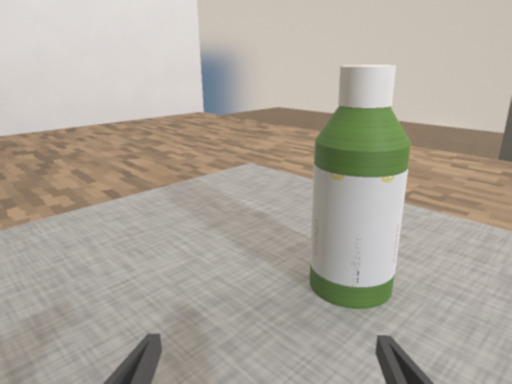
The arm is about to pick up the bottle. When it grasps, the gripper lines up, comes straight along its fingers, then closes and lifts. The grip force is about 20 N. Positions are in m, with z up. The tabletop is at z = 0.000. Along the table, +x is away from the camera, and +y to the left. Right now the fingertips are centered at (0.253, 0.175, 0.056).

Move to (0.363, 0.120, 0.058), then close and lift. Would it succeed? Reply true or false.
true
